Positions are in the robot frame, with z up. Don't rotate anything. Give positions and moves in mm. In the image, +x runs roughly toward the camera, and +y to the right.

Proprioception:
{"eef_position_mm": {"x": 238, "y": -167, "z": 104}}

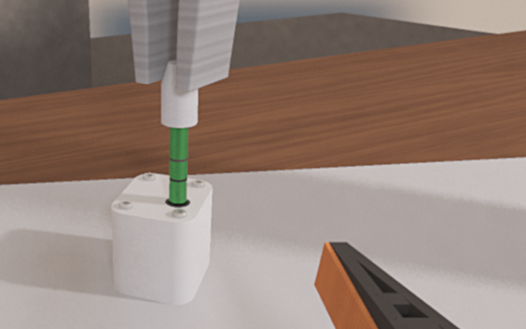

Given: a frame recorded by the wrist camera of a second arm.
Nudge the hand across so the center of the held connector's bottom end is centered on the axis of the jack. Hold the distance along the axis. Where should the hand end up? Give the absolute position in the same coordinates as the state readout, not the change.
{"x": 238, "y": -167, "z": 104}
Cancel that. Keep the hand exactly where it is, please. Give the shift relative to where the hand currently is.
{"x": 0, "y": 0, "z": 0}
